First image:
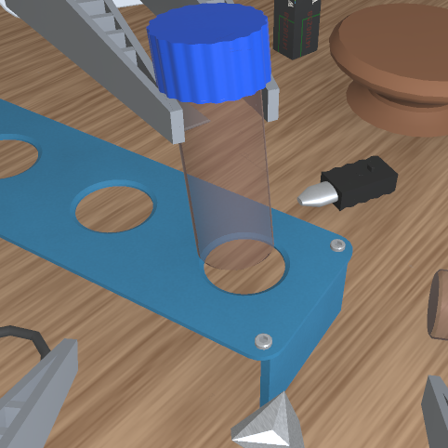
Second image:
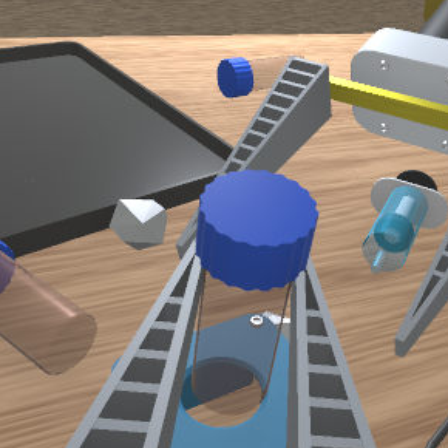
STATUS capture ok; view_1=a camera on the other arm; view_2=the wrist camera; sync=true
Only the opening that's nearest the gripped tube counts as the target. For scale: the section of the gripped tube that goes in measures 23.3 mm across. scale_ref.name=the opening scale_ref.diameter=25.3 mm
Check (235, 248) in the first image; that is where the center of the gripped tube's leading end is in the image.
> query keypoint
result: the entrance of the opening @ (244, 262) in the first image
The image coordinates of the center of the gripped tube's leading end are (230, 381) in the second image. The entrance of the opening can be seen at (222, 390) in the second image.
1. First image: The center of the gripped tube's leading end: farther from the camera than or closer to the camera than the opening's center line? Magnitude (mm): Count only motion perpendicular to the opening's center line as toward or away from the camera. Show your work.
The first image: leading end at (235, 248), opening at (244, 262)
The second image: leading end at (230, 381), opening at (222, 390)
Let g be the gap along the axis, d the offset away from the first image's camera, and s the offset to the right in the first image
s ≈ -2.6 mm
In the first image it looks 4.4 mm out along the axis: 0.72 g + 0.7 d + 0.01 s = 4.4
In the second image it looks 2.6 mm out along the axis: 0.68 g - 0.66 d + 0.32 s = 2.6
Solving: g = 5.6 mm, d = 0.6 mm
=> 0.6 mm farther
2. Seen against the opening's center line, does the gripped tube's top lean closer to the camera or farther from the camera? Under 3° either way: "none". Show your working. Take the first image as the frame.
If it were straight, the gripped tube would be seen about 47° from end-on
It's seen about 53° from end-on
Its top leans 53 - 47 = 6° farther from the camera, so its leading end points closer to the camera
=> farther
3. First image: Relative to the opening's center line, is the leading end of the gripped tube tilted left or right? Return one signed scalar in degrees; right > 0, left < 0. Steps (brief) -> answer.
Leading end at (235, 248)
50 mm back along its center line: (216, 95)
If it were straight, that would be at (233, 104)
The difference has a component of 17.2 px left
At about 3.93 px/mm, that's 17.2 / 3.93 = 4.4 mm
Its top leans asin(4.4 / 50) = 5° that way, so its leading end points right
=> 5
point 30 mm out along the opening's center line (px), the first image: (244, 185)
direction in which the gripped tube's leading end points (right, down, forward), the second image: [-0.17, 0.83, 0.54]
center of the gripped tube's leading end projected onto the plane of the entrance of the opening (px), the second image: (228, 395)
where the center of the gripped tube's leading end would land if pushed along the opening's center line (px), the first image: (236, 261)
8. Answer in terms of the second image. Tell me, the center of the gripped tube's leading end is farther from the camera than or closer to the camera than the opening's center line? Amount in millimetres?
1.6 mm closer
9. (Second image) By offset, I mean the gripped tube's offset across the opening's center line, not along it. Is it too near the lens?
Yes
